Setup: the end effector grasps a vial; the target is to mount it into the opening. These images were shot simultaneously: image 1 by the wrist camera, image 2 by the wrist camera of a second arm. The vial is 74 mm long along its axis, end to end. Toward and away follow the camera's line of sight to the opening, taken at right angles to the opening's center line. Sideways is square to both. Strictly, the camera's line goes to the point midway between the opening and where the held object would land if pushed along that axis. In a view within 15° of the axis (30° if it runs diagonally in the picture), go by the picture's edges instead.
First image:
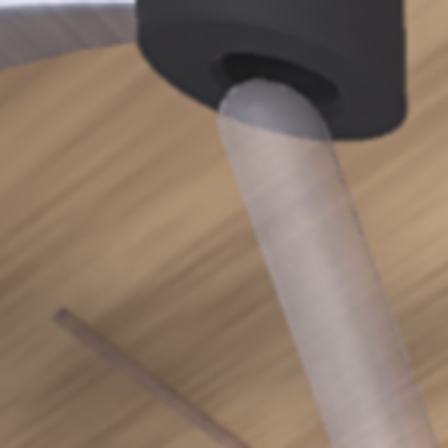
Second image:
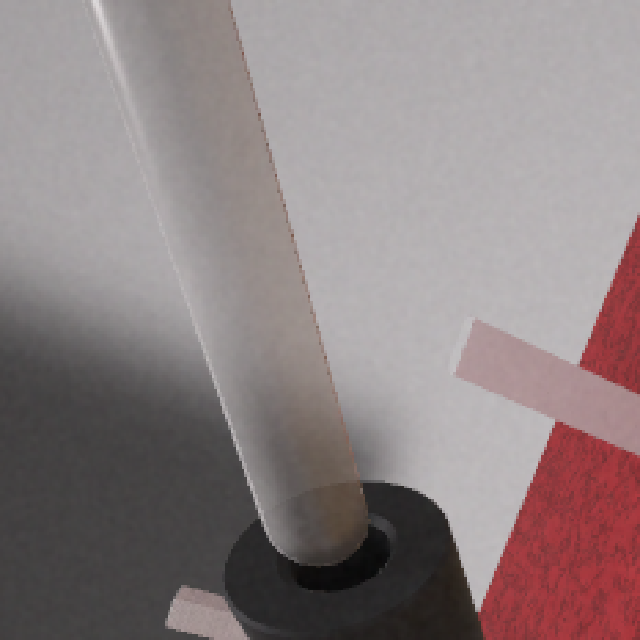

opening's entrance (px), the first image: (281, 88)
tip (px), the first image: (260, 89)
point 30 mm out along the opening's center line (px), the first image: (291, 433)
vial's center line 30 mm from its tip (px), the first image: (378, 422)
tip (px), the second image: (329, 559)
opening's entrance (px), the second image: (337, 550)
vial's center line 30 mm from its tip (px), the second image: (211, 174)
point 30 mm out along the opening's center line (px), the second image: (178, 206)
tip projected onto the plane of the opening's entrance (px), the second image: (331, 563)
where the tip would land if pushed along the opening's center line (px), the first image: (260, 85)
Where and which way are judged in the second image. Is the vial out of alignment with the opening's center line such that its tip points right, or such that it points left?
left
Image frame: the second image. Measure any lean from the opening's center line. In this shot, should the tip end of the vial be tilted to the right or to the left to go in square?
It should be tilted to the right.
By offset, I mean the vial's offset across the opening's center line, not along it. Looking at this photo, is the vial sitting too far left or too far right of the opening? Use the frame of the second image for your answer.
It's sitting too far left.
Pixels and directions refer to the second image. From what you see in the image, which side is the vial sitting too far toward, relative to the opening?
The left
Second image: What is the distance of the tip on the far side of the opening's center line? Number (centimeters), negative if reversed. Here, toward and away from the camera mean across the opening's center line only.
-0.13
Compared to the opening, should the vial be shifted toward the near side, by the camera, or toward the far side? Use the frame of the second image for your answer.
Toward the far side, 1.3 mm.
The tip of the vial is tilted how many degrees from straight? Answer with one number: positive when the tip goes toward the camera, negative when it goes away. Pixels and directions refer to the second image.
+16°
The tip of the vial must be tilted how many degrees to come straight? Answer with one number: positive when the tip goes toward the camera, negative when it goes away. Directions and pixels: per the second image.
-16°
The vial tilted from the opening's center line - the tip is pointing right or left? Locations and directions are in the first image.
left
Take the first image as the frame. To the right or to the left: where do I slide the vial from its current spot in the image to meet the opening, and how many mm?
To the right, 1.6 mm
